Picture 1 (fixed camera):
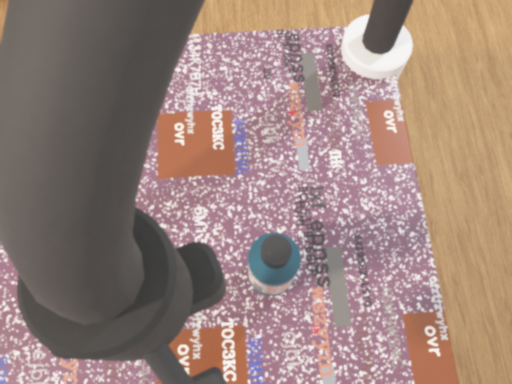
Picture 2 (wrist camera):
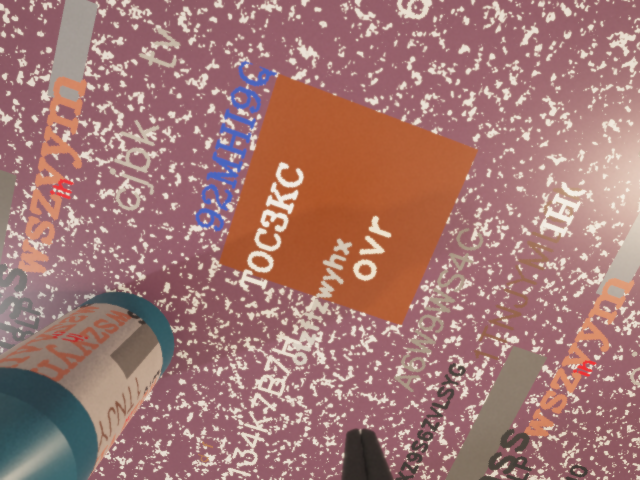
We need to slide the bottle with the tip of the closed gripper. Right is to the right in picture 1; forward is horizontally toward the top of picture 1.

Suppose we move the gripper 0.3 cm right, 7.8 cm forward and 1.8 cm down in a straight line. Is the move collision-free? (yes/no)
yes
